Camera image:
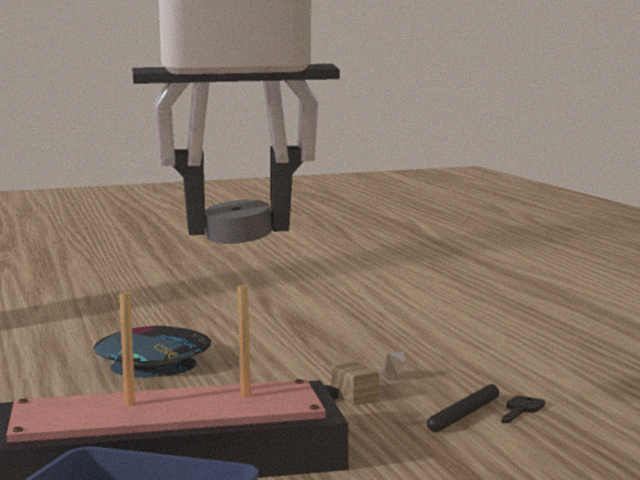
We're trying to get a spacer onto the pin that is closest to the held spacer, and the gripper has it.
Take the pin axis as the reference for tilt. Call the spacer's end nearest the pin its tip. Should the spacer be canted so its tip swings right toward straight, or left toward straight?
Left

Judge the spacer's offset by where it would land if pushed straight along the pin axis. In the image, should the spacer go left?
No

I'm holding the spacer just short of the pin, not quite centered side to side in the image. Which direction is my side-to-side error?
Leftward.

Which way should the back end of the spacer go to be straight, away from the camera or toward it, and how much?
Away from the camera, 6.7 degrees.

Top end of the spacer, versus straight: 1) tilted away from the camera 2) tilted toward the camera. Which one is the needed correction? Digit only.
1
